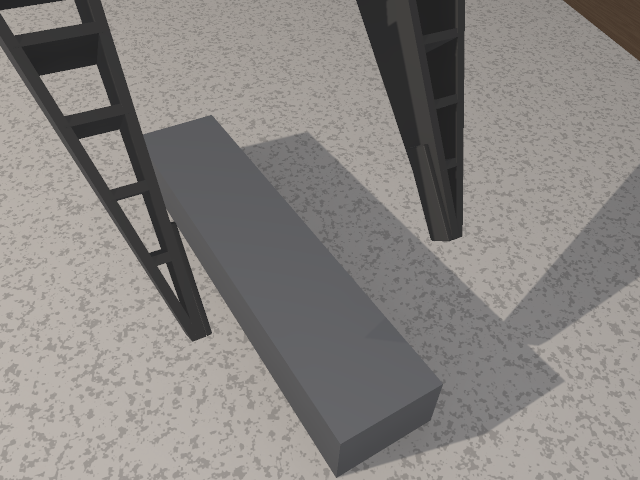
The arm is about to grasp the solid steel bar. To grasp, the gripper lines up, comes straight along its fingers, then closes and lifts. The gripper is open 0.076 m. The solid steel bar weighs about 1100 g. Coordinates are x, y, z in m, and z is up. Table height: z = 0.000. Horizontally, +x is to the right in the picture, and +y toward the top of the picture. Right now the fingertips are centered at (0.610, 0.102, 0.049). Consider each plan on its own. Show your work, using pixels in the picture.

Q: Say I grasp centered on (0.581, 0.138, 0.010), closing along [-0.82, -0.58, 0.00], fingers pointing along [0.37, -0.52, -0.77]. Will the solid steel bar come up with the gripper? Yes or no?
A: Open fingertips: (157, 320) and (331, 237)
Their height above the table: 0.010 m
Way in: clear.
The fingers overlap it by 0.020 m from their tips.
Width at the pads: 0.037 m
Once gripped, the pads press on it head-on.
Weight: about 1100 g
Center of mass: (260, 255)
The pads can hold that.
Answer: Yes

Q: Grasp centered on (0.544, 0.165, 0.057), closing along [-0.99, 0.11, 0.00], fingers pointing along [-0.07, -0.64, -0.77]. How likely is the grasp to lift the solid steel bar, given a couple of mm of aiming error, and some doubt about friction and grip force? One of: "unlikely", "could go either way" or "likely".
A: Open fingertips: (41, 120) and (250, 139)
Their height above the table: 0.057 m
Way in: clear.
Between the pads: nothing. They close 0.041 m short of it.
Answer: unlikely

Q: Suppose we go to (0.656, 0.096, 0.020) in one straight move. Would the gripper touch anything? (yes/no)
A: Path of the gripper's tip: (333, 282) to (471, 359)
Height above the table: 0.049 m to 0.020 m
After 0.044 m, a finger hits the solid steel bar at (323, 396).
Answer: yes

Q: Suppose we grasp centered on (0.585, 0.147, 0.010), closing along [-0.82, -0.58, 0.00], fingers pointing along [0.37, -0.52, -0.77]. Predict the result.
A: Open fingertips: (174, 302) and (340, 223)
Their height above the table: 0.010 m
Way in: clear.
The fingers overlap it by 0.020 m from their tips.
Width at the pads: 0.038 m
Once gripped, the pads press on it head-on.
Weight: about 1100 g
Center of mass: (260, 255)
The pads can hold that.
Answer: It's held firmly, and lifts cleanly.
